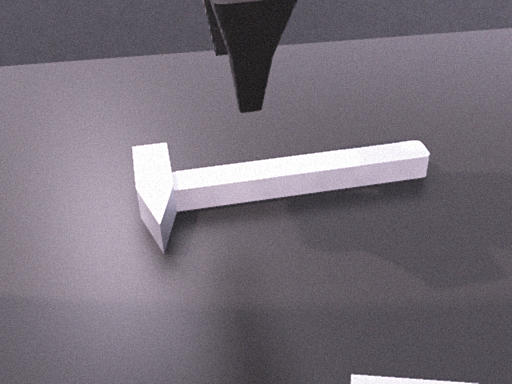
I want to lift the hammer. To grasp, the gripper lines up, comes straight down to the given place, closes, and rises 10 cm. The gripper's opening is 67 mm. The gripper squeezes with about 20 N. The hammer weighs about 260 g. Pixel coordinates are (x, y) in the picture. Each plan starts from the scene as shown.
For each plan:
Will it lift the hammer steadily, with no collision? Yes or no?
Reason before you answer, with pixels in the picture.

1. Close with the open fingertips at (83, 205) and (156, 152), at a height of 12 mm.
Way in: clear.
The fingers overlap it by 10 mm from their tips.
They only catch its edge, so the first finger pushes it aside.
Answer: No

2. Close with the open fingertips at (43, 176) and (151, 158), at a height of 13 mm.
Way in: a finger hits the hammer at (151, 151).
Answer: No
